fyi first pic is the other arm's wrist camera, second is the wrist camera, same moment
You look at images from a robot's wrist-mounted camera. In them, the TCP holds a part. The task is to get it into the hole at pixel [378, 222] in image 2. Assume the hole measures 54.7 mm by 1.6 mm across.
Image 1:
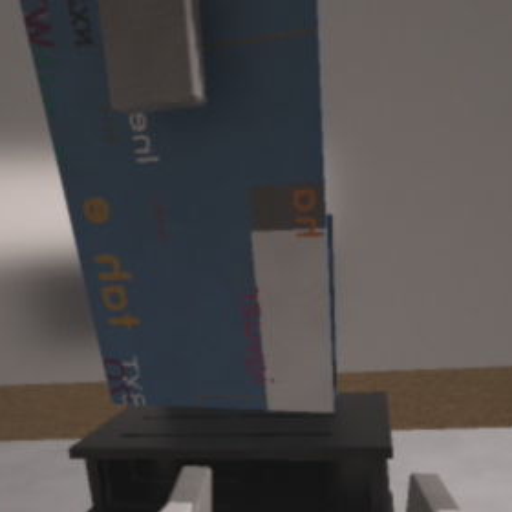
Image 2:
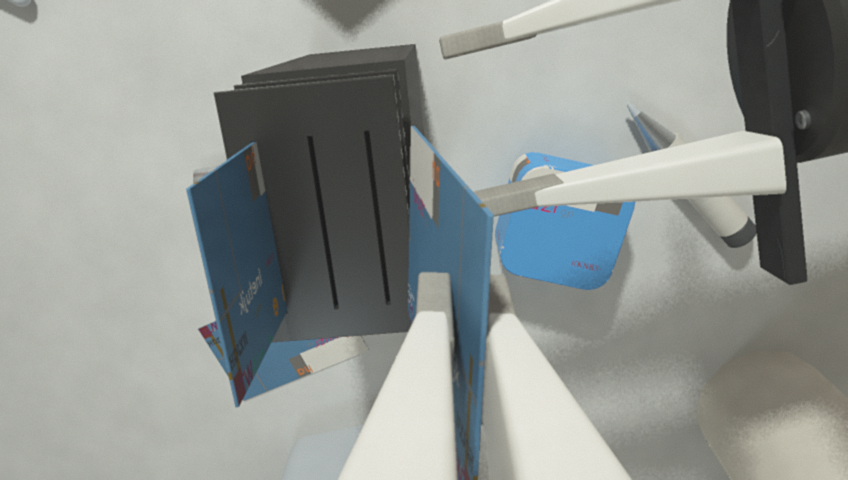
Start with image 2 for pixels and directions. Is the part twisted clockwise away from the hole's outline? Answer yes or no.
Yes
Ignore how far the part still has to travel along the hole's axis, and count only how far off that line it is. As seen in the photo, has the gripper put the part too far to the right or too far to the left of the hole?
It has put it too far to the right.
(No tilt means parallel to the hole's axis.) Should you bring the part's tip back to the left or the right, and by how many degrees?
The right, 9°
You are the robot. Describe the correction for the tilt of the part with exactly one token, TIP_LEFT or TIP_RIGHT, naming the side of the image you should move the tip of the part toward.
TIP_RIGHT
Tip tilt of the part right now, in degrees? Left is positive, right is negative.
+9°
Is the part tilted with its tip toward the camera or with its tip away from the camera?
It's tilted 3° with its tip away from the camera.
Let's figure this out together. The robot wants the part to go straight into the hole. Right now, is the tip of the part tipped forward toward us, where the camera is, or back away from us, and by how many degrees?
Back away from us, 3 degrees.
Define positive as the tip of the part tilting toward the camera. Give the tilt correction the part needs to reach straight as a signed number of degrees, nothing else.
3
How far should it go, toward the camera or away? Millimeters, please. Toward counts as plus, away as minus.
-5.2 mm
